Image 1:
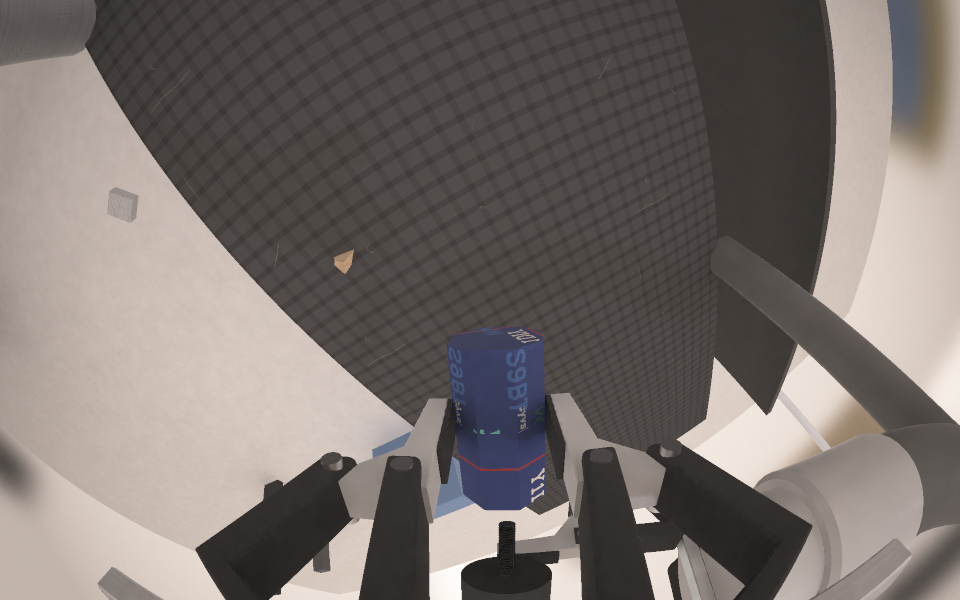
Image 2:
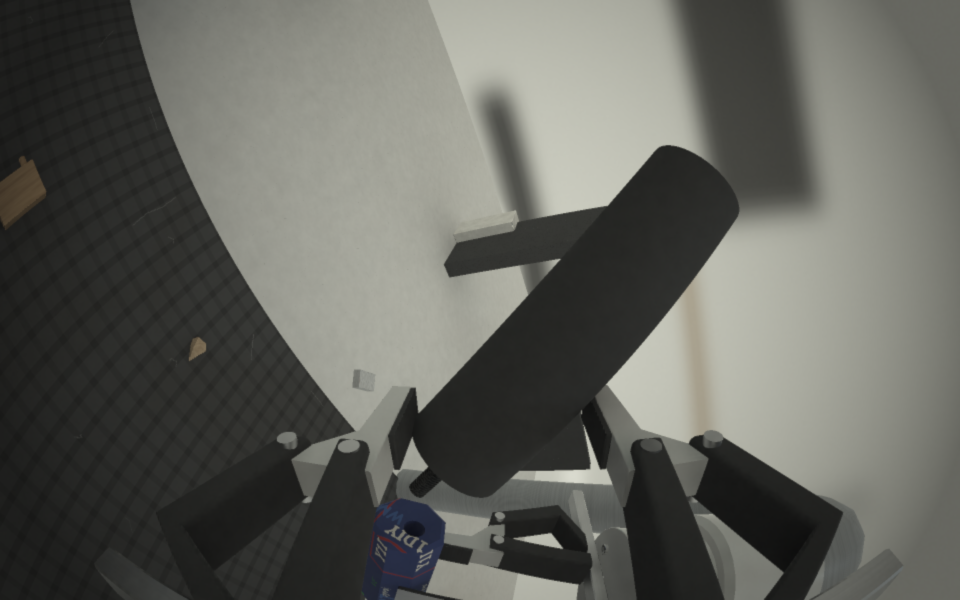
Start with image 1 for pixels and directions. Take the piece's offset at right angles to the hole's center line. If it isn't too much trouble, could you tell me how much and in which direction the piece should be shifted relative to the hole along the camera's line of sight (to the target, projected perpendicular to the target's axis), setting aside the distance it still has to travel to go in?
3 mm toward the camera
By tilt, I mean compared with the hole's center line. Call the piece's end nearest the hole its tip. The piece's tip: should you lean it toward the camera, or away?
toward
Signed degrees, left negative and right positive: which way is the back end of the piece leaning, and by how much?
-3.0°
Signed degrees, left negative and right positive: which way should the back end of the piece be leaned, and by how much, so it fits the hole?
+3.0°
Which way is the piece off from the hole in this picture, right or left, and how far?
Left, 2 mm
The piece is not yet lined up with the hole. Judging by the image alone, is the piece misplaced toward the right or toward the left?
Toward the left
